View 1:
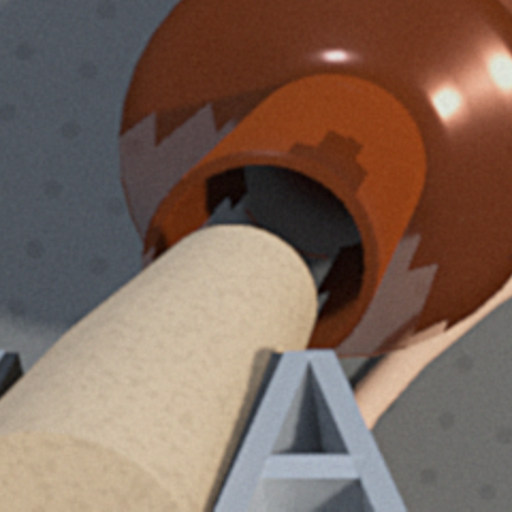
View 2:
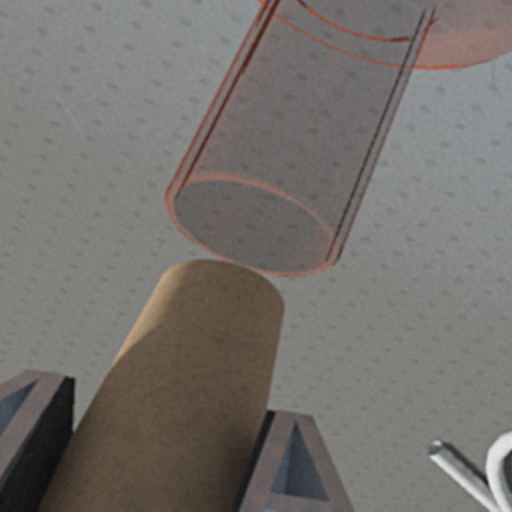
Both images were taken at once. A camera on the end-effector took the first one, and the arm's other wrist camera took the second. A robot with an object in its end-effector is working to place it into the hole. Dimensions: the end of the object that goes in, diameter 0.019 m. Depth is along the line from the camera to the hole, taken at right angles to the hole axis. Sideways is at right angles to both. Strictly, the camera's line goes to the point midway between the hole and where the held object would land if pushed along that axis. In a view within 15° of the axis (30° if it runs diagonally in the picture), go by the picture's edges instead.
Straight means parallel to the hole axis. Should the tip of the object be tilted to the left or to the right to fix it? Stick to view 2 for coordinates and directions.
The tip should be tilted to the right.
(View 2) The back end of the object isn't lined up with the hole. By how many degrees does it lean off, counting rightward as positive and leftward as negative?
+3°
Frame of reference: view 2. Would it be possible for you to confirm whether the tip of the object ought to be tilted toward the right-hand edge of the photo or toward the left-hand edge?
It ought to be tilted toward the right-hand edge.
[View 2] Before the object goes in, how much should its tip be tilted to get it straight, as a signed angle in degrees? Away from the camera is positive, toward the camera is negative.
-9°
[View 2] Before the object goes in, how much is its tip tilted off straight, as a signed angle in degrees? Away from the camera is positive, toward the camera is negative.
+9°
